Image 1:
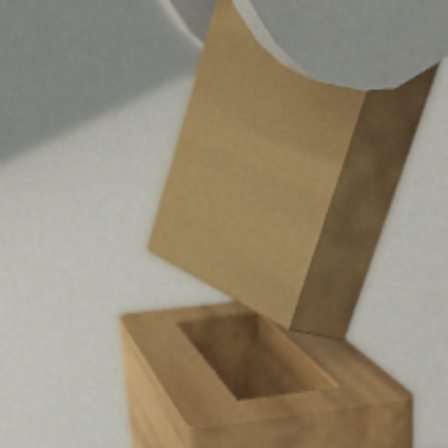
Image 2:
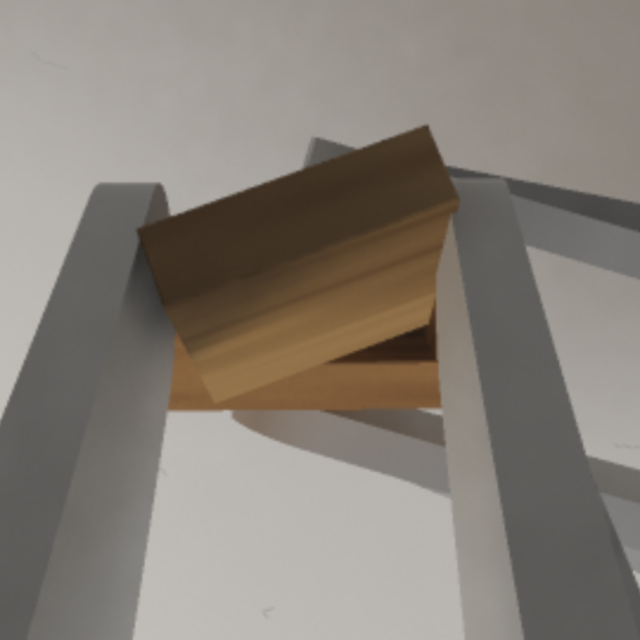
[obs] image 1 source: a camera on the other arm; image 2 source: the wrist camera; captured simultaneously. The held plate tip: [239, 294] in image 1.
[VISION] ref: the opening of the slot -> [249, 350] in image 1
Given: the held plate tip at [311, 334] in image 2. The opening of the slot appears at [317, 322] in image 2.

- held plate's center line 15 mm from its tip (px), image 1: [292, 124]
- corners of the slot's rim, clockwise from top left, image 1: [176, 320], [257, 311], [337, 386], [239, 399]
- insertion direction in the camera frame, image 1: [0.03, 0.91, 0.42]
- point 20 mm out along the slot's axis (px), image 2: [316, 355]
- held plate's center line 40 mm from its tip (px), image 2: [298, 217]
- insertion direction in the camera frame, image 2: [0.00, -0.09, 1.00]
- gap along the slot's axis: 5 mm
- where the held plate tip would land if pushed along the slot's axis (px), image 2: [312, 327]
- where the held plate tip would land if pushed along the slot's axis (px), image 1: [242, 349]
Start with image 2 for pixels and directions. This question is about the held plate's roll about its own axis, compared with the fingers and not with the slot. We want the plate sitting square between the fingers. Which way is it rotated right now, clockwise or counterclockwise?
Right now it's rotated counterclockwise, by 20°.
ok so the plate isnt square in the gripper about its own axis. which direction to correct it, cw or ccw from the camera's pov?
cw
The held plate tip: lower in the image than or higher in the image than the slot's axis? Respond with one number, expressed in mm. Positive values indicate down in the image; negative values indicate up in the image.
0
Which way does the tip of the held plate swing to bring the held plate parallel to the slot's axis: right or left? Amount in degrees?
left, 1 degree
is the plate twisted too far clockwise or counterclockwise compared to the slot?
counterclockwise
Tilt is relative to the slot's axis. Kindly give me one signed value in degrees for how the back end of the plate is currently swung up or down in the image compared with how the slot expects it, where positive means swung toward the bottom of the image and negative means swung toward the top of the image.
-21°
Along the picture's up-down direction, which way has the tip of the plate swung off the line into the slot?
Downward
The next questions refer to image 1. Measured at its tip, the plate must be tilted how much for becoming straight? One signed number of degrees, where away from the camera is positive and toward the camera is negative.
+6°
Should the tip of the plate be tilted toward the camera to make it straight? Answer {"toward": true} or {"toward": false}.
{"toward": false}
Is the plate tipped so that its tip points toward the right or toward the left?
Its tip points toward the left.
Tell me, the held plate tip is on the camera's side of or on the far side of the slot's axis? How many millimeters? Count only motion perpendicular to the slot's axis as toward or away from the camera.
0 mm
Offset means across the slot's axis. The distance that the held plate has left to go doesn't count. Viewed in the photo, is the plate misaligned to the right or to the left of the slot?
Left
